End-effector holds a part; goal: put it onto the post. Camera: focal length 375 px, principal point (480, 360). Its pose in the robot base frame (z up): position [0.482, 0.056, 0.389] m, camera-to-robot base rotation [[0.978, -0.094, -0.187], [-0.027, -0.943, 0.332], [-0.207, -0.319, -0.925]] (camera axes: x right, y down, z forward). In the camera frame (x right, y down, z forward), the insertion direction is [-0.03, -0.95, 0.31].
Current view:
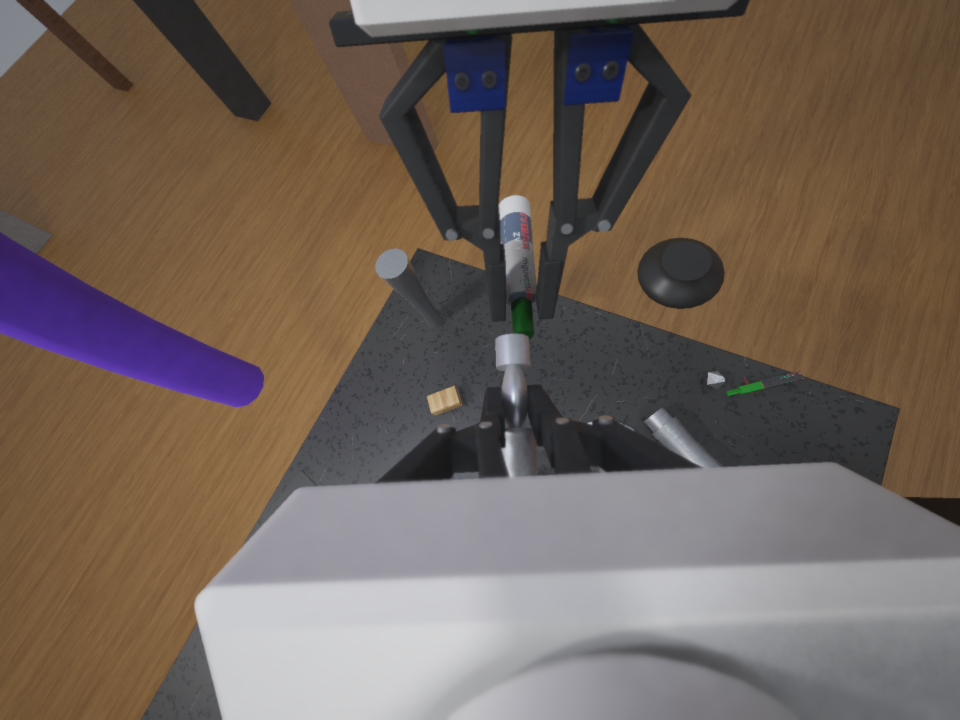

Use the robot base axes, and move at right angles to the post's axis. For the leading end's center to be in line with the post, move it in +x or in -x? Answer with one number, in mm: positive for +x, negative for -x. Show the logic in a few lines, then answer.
Move right ≈ 6.0 mm, along [1.00, 0.00, -0.09]
Move away from the camera ≈ 2.4 mm, along [-0.09, 0.02, -1.00]
x: 6.0 × 1.0 + 2.4 × -0.09 = 5.8 mm
Answer: 5.8
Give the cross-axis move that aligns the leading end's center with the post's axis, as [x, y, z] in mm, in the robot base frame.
[5.8, 0.1, -3.0]
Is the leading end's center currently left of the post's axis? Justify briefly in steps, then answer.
Leading end at (512, 338), post at (523, 338)
Gap along the axis ≈ 0.6 mm
Pushed straight on, it lands at (512, 337)
Its miss has a component of 11.8 px left
Scale that way ≈ 1.96 px/mm
Offset = 11.8 / 1.96 = 6.0 mm
Answer: Yes
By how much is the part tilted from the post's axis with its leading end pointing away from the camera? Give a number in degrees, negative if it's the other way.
-3
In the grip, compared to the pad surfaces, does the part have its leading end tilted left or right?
Right
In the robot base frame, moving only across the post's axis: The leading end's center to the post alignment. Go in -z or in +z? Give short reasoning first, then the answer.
Move right ≈ 6.0 mm, along [1.00, 0.00, -0.09]
Move away from the camera ≈ 2.4 mm, along [-0.09, 0.02, -1.00]
z: 6.0 × -0.09 + 2.4 × -1.0 = -2.9 mm
Answer: -z
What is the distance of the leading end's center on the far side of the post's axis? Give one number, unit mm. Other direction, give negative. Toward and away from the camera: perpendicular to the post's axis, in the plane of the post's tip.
-2.4
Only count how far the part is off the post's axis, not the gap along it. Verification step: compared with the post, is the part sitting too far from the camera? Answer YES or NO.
NO
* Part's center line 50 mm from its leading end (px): (516, 439)
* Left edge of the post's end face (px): (517, 339)
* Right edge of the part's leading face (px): (528, 337)
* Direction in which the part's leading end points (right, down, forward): [-0.02, -0.97, 0.26]
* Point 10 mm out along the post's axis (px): (525, 357)
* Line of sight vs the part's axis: 72 degrees
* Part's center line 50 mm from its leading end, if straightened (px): (518, 438)
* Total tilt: 3 degrees
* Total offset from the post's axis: 6.5 mm
